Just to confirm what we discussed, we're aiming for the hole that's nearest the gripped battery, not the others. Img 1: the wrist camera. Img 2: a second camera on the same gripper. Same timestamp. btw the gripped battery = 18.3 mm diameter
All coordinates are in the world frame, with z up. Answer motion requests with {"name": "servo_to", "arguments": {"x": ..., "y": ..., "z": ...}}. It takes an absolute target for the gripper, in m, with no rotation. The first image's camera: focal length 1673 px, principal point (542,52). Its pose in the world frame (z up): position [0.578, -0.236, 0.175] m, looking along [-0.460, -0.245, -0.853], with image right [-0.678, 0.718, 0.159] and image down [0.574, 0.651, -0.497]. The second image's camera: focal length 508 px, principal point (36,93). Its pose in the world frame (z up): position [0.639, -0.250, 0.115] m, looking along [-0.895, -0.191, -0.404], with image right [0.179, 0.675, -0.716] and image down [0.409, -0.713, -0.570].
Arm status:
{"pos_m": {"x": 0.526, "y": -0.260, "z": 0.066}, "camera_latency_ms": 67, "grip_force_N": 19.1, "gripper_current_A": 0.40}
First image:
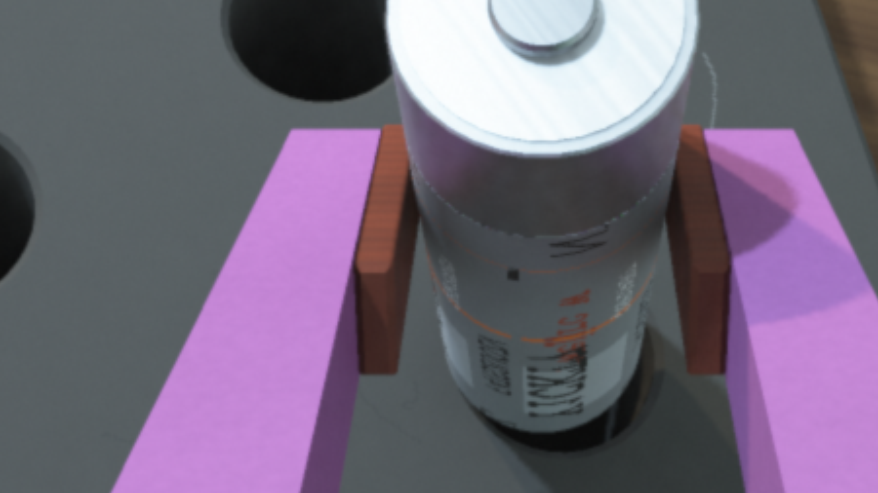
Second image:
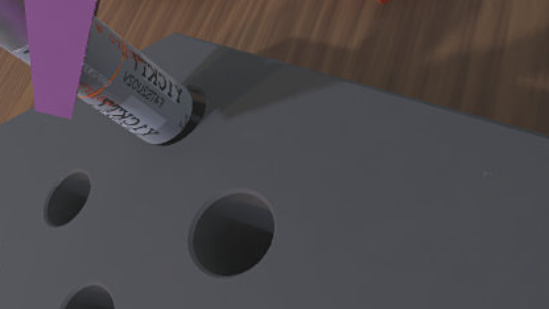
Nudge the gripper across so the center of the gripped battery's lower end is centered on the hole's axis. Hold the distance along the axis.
{"name": "servo_to", "arguments": {"x": 0.525, "y": -0.258, "z": 0.066}}

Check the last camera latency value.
67 ms
